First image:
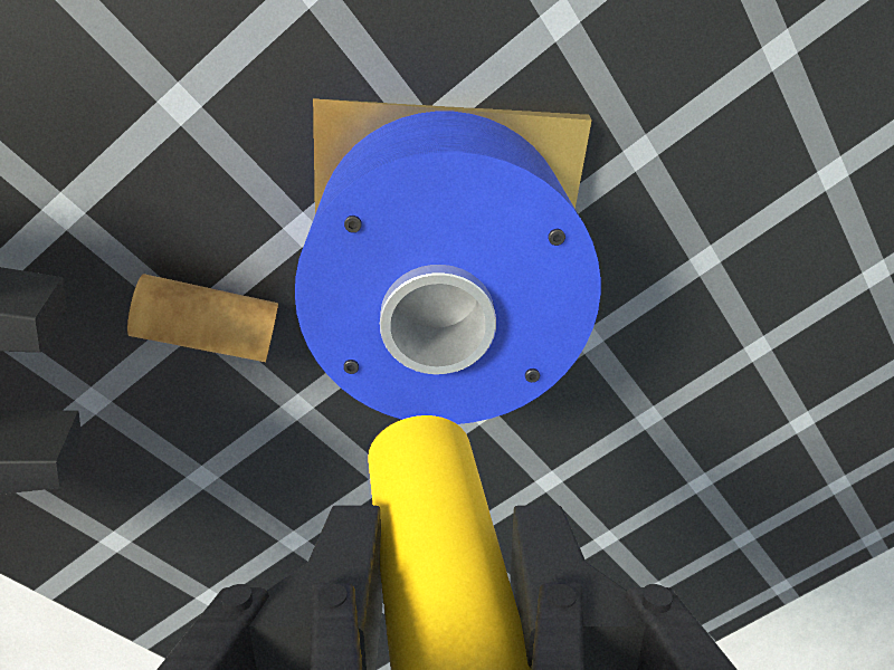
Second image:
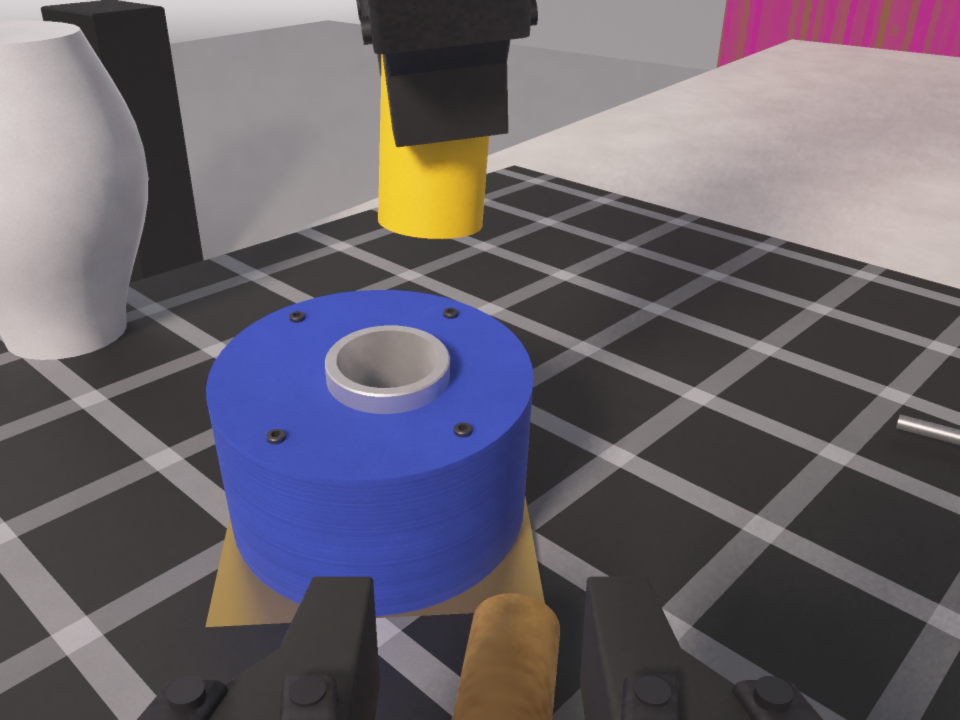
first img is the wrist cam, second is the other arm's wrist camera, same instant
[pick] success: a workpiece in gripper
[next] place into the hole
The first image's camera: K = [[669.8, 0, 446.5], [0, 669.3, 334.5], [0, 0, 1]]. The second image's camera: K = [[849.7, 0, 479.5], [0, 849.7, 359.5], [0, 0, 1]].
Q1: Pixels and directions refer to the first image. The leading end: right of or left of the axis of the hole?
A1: left

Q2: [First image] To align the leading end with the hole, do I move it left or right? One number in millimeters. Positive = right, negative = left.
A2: 5.5

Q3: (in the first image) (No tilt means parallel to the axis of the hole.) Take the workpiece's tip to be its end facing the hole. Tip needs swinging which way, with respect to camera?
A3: Away from the camera.

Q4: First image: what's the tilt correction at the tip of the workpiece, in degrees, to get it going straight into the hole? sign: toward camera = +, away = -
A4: -4°

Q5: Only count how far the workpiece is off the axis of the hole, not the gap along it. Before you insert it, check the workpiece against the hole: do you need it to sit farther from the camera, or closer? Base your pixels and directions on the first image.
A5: Closer
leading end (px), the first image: (419, 454)
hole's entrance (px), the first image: (438, 326)
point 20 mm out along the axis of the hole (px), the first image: (440, 366)
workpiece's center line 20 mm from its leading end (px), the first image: (432, 522)
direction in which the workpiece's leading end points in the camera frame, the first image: [-0.17, -0.56, 0.81]
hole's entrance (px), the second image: (387, 357)
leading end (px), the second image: (430, 222)
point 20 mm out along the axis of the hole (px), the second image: (384, 290)
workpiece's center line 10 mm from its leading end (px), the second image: (432, 178)
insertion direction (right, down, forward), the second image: [-0.02, 0.82, 0.57]
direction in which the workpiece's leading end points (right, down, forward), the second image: [-0.07, 0.89, 0.44]
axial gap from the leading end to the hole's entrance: 40.4 mm
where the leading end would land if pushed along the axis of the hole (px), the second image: (432, 366)
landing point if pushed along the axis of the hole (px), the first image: (419, 360)
